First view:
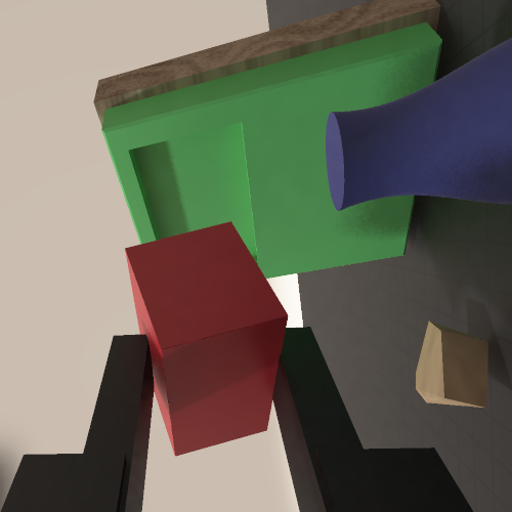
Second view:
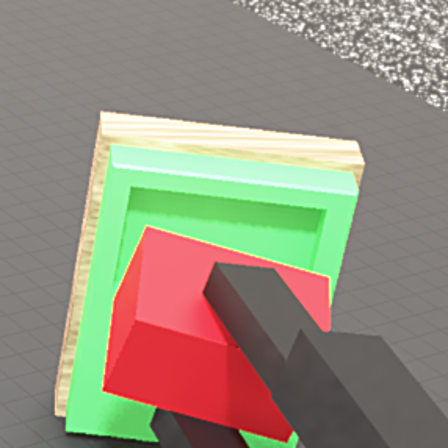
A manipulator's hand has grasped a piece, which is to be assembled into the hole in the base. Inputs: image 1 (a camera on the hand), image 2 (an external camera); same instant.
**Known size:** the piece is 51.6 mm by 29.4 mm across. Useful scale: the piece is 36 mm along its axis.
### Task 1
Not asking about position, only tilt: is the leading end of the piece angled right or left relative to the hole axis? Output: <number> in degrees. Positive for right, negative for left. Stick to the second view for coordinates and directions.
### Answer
9
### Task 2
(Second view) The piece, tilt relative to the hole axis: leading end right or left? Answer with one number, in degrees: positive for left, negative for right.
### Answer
-9
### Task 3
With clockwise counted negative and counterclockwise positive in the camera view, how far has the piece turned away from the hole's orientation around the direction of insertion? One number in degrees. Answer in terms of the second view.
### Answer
-9°
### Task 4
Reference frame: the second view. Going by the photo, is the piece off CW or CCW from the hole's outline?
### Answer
It's off 9° CW.
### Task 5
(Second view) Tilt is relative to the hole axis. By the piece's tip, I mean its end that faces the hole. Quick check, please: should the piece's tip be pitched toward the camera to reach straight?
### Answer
No
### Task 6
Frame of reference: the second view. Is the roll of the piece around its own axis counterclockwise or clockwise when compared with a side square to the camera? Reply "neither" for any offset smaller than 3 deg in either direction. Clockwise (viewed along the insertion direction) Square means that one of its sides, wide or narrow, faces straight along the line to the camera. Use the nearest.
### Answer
clockwise
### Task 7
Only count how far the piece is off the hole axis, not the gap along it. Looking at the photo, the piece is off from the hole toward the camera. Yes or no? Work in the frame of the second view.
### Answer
Yes
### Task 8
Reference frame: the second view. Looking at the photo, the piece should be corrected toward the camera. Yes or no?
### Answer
No
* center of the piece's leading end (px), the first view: (182,302)
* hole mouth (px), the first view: (200,215)
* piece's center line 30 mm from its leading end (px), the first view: (215,378)
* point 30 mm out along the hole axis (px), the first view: (203,273)
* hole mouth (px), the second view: (217,250)
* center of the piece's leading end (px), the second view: (219,287)
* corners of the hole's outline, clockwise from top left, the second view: (130,185), (327,209), (302,313), (111,290)
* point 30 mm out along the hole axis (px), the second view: (225,299)
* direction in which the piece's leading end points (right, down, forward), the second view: [0.18, -0.70, 0.69]
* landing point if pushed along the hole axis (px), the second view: (209,227)
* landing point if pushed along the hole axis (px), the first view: (182,228)
